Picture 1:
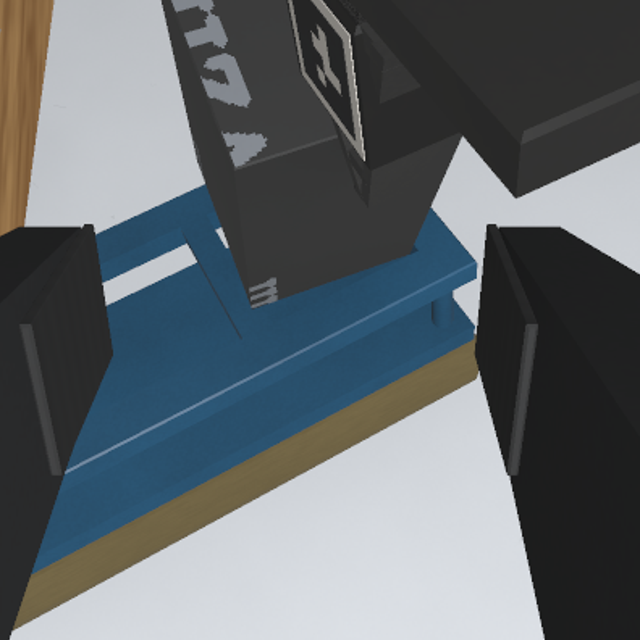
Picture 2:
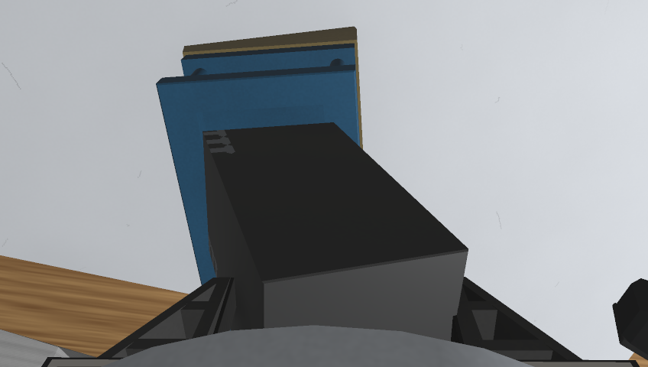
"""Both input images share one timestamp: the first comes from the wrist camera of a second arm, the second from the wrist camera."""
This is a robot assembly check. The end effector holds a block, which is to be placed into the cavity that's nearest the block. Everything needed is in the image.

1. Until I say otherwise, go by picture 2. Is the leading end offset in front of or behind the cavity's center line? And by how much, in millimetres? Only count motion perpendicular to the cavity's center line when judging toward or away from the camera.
0.0 mm

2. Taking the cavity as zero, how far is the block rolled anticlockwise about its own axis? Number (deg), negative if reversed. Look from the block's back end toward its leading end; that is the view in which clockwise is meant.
-7

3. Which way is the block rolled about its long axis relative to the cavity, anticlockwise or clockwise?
clockwise

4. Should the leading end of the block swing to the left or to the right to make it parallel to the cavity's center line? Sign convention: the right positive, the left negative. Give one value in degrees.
+19

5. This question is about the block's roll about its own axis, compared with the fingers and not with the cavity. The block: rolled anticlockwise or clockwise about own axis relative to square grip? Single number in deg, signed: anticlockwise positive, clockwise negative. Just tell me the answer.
-5

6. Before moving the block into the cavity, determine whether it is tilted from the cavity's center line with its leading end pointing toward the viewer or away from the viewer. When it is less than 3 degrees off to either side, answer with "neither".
away

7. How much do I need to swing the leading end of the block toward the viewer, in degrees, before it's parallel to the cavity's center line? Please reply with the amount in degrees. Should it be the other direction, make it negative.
+8

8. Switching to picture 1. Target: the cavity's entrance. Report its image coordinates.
(308, 232)

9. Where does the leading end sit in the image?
(302, 208)

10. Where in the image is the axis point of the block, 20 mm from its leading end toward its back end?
(304, 167)

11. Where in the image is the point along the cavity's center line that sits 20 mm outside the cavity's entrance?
(295, 170)

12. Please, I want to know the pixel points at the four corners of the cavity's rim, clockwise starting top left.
(206, 214), (341, 151), (418, 250), (271, 324)

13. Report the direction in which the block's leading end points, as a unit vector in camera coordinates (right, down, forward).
[-0.06, 0.28, 0.96]

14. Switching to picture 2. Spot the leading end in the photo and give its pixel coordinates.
(270, 186)

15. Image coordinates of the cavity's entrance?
(267, 166)

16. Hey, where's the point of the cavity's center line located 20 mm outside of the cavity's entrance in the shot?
(256, 200)

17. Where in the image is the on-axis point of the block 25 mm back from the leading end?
(295, 231)

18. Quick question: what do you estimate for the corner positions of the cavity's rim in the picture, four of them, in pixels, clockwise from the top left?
(195, 112), (323, 104), (332, 216), (217, 221)

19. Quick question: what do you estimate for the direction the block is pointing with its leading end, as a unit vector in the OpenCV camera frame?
[-0.32, -0.41, 0.86]

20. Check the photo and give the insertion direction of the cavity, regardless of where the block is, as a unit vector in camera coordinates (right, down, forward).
[0.04, -0.46, 0.89]

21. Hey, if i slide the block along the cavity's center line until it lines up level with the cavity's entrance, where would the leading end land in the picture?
(275, 169)

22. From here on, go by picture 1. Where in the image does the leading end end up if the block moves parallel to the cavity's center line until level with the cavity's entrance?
(309, 240)
